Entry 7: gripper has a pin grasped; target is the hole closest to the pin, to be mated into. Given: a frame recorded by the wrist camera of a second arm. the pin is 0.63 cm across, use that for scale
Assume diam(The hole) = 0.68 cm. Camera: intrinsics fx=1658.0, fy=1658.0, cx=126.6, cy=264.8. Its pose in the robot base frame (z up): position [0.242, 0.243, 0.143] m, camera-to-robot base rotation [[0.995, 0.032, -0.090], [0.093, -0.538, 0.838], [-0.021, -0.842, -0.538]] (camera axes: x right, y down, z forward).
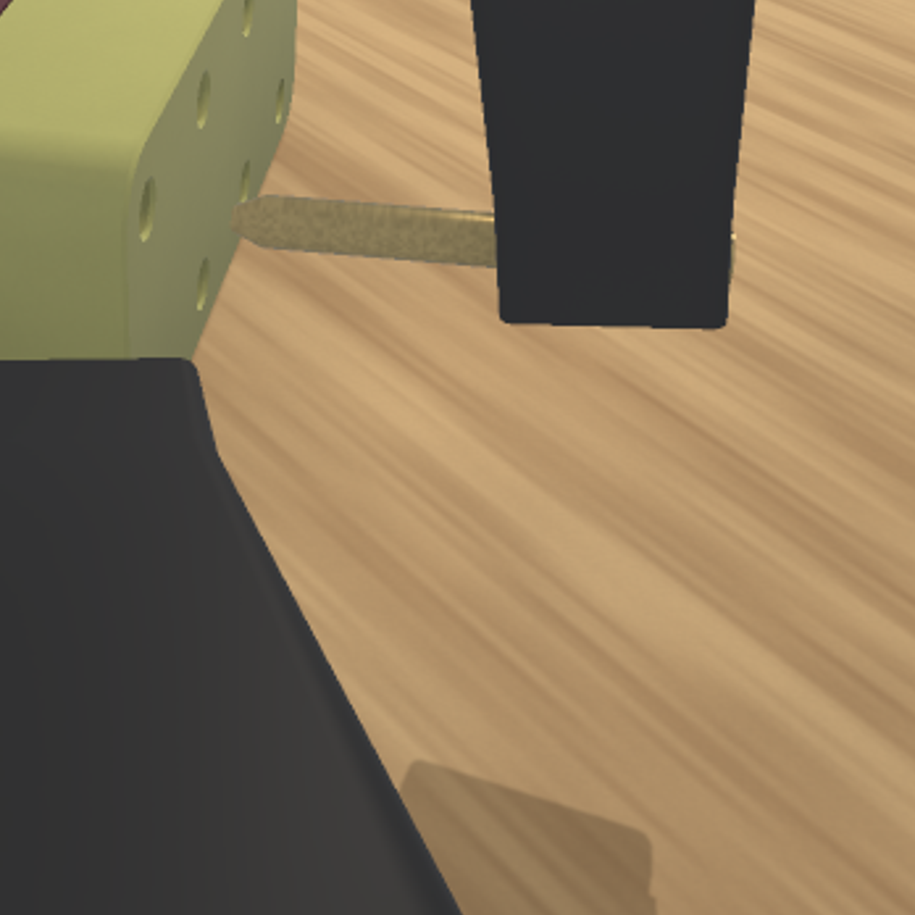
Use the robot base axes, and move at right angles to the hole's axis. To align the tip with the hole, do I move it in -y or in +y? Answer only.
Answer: +y

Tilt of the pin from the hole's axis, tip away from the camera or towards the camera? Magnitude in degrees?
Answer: 3° towards

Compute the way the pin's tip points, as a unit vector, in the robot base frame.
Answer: [-0.99, 0.11, 0.00]

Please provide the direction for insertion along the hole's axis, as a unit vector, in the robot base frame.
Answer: [-0.99, 0.17, 0.00]

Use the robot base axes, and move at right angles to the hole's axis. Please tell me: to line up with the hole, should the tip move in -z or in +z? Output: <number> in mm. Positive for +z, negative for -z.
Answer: -4

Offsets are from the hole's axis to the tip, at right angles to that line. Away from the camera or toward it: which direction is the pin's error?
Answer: Toward the camera.

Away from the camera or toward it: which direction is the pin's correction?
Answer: Away from the camera.

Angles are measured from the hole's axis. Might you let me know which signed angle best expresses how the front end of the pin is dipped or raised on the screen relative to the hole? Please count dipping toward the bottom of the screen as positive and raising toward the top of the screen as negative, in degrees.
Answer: +2°

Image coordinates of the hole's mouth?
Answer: (147, 208)

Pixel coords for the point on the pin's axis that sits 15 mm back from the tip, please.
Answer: (362, 229)

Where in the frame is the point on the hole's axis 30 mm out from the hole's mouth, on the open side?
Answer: (394, 238)

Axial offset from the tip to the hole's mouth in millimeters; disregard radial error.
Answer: 12 mm

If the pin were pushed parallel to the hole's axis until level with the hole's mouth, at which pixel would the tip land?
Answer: (134, 206)

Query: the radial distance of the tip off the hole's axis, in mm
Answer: 7
